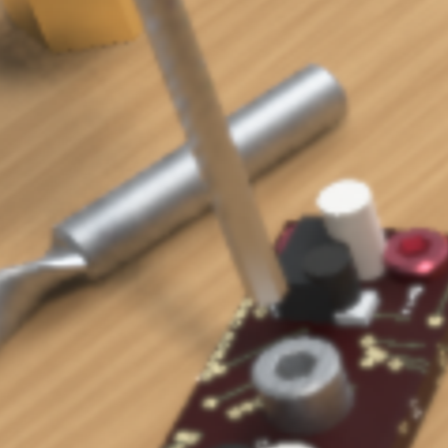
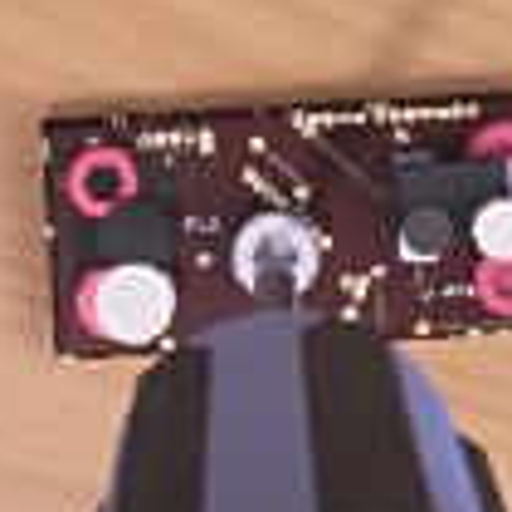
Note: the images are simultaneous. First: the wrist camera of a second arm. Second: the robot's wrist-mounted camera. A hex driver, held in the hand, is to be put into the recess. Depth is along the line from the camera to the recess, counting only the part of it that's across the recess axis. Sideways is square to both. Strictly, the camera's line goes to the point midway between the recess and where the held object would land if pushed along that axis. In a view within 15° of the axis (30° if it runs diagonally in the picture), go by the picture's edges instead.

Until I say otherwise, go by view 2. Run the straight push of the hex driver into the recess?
Yes. It's lined up and straight, so guide it straight in.
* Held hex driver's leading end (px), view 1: [267, 294]
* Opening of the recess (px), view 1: [294, 364]
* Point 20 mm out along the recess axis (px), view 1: [229, 193]
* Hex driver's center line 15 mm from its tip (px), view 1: [217, 159]
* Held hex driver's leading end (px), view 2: [274, 271]
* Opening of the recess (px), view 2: [275, 257]
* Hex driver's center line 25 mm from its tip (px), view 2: [277, 319]
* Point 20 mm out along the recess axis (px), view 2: [277, 290]
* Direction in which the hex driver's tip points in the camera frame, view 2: [0.02, -0.12, 0.99]
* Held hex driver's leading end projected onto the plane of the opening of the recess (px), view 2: [274, 257]
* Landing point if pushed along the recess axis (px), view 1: [294, 365]
